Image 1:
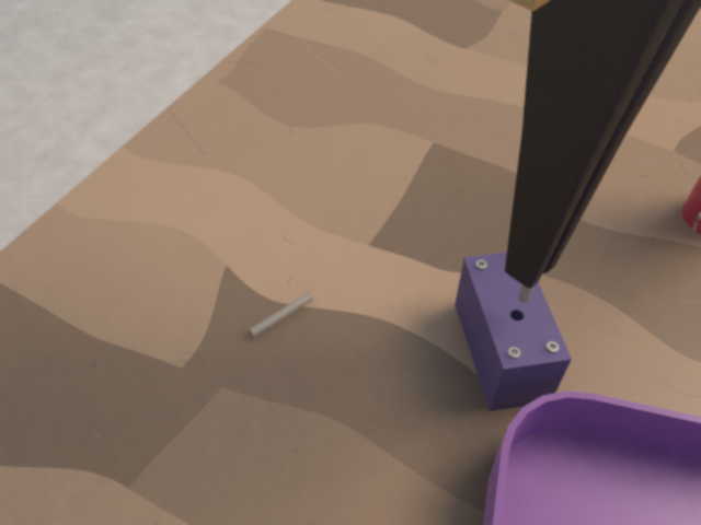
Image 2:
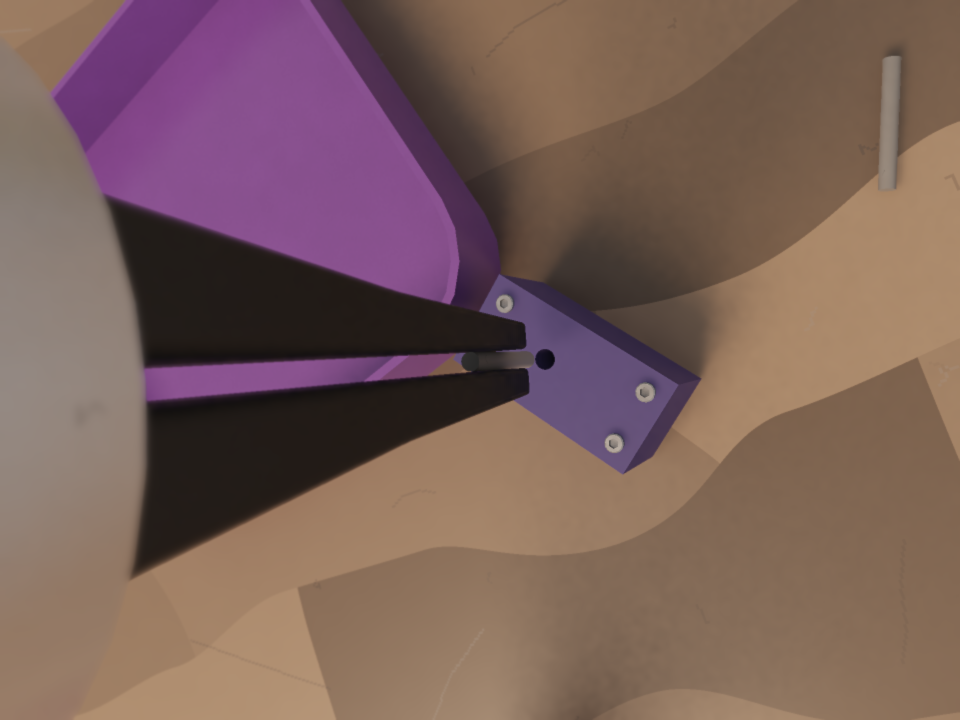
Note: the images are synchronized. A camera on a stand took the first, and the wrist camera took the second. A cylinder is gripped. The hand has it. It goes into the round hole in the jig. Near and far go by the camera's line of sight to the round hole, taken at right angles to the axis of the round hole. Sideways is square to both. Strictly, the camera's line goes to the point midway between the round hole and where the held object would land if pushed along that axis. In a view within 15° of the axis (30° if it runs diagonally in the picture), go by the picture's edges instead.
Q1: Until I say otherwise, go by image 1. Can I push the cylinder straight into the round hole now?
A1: Yes. It's lined up and straight, so slide it straight in.
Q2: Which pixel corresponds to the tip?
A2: [523, 298]
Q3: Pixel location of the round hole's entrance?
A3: [517, 315]
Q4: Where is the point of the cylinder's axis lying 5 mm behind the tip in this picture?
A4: [526, 290]
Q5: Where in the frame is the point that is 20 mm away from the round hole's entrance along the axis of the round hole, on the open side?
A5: [527, 283]
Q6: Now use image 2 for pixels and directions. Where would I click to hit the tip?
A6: [526, 359]
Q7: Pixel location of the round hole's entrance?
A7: [545, 359]
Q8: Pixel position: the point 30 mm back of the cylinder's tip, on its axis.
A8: [473, 361]
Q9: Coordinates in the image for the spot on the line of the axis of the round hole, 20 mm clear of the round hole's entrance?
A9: [515, 361]
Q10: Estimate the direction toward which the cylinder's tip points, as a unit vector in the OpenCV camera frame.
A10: [0.41, -0.01, 0.91]
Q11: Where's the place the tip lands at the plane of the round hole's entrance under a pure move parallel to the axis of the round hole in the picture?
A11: [543, 358]
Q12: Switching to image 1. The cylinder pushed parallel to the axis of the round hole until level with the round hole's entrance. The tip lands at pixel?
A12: [517, 316]
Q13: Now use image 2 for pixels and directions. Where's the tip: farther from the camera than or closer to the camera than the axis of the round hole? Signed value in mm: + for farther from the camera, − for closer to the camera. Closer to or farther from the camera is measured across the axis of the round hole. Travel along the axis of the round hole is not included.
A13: 0.5
